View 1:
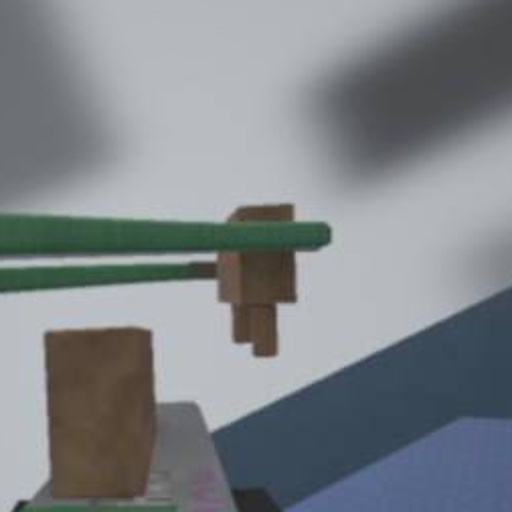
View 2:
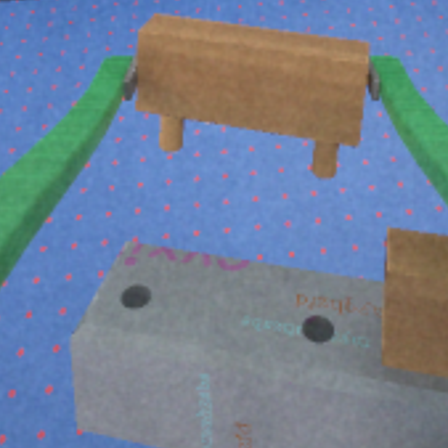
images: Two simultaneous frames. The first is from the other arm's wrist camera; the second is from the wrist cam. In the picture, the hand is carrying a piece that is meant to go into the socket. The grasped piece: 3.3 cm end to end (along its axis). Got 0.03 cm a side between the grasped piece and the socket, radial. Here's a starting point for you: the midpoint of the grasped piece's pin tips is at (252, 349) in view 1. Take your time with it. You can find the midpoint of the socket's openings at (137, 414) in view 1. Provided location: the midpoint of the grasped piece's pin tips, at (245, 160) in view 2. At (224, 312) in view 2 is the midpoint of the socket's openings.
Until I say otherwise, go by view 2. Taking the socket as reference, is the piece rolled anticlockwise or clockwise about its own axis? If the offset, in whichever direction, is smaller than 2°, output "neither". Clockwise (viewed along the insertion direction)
neither
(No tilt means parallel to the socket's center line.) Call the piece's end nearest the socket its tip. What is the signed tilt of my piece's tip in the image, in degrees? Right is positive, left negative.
-4°
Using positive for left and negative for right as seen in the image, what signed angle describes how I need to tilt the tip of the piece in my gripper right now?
-4°
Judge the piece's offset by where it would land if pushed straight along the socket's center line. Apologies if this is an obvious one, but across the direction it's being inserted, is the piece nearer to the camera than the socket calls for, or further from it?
further
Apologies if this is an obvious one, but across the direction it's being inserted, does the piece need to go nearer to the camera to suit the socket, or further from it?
nearer
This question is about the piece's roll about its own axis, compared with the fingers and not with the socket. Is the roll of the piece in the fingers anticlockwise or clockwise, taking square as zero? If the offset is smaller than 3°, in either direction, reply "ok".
clockwise
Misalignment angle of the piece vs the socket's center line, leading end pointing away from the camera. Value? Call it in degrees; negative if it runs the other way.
+1
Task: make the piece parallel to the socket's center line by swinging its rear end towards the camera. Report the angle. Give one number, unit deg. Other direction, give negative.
-1
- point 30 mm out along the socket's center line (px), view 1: (132, 298)
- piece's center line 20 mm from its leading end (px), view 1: (249, 271)
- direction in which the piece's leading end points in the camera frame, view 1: [0.05, 1.00, 0.06]
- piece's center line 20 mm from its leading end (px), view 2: (250, 87)
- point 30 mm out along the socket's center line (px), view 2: (222, 185)
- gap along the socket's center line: 16 mm
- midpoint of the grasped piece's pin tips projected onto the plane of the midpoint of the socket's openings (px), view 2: (245, 214)
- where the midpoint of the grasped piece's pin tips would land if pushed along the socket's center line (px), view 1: (255, 409)
